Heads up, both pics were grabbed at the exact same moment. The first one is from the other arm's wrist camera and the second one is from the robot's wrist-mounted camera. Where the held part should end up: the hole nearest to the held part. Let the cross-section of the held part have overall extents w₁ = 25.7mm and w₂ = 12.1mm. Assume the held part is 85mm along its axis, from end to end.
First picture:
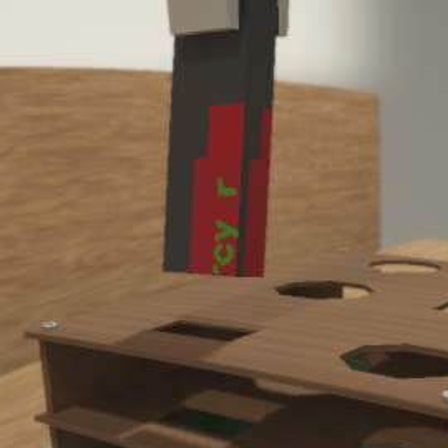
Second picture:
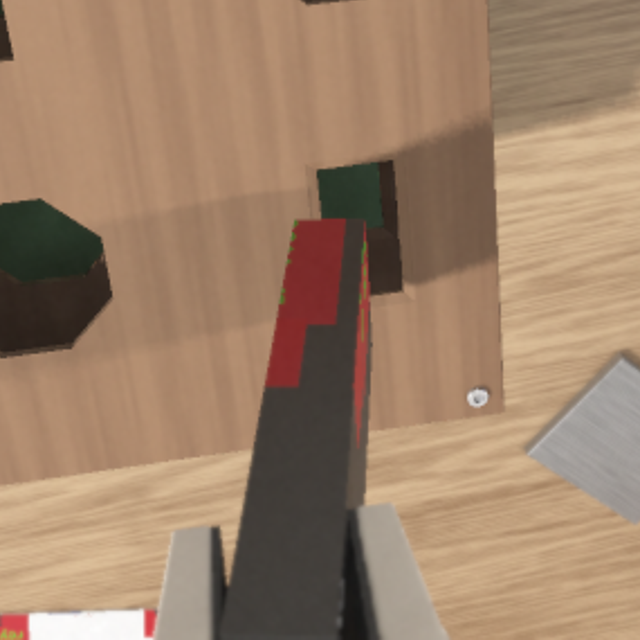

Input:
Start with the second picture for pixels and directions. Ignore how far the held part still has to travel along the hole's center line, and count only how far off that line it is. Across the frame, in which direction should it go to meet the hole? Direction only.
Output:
right
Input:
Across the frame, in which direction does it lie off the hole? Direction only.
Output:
left
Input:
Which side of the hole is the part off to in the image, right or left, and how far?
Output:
Left, 6.8 mm
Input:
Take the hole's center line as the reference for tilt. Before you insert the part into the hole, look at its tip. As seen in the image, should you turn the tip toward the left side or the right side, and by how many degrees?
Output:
The left side, 10 degrees
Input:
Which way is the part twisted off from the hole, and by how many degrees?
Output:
Clockwise, 2°
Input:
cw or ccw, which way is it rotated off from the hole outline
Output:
cw
